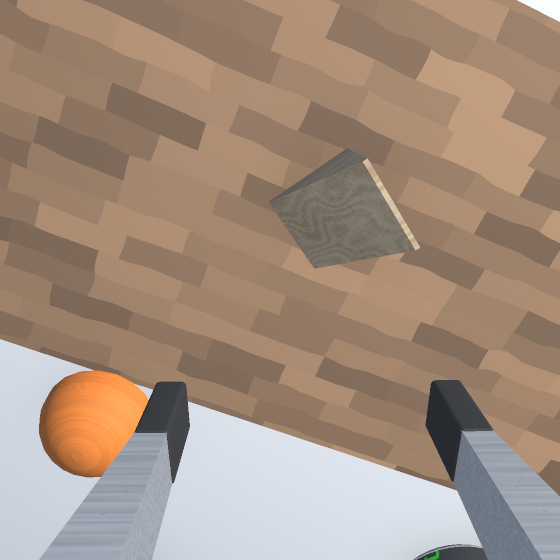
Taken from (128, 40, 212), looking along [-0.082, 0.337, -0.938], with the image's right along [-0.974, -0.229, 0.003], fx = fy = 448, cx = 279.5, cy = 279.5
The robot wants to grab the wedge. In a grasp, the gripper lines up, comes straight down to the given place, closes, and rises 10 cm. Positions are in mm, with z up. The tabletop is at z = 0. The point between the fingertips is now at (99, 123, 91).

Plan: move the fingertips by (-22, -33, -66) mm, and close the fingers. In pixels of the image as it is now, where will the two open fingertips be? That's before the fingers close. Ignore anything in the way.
(278, 261) and (453, 260)

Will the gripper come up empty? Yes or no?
Yes
